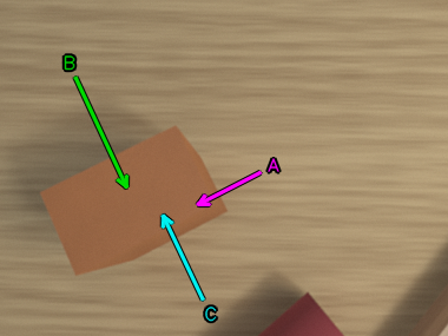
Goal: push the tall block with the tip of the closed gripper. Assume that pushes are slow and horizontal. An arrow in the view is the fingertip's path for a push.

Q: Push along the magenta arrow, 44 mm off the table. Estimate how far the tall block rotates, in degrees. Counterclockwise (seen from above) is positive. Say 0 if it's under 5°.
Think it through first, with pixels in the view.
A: The push goes from (259, 172) to (198, 204).
In the view, it goes mostly left.
The center of mass is at (151, 203). Projected to the push's height, it's at (143, 202).
The push's line passes below the center of mass.
Pushing left, below the center of mass, turns it clockwise.
Answer: -15
